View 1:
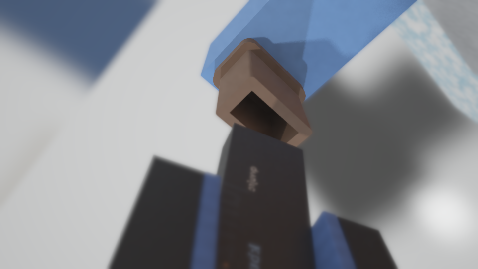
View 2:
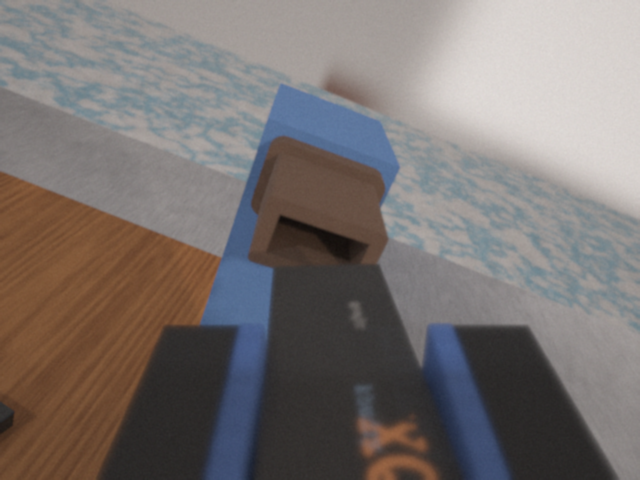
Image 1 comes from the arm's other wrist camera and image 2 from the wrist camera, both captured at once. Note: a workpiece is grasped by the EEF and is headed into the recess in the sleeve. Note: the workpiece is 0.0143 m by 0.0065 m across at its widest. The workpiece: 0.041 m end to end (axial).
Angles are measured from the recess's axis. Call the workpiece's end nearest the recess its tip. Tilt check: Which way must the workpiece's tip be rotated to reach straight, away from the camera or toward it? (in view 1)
The tip must be rotated 4.1° away from the camera.
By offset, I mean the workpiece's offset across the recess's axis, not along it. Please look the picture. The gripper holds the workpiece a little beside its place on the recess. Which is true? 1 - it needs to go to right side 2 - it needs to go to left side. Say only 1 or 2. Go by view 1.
1
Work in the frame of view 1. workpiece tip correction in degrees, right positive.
-5.8
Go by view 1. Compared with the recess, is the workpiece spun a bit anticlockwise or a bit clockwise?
anticlockwise
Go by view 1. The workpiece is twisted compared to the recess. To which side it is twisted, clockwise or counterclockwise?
Counterclockwise
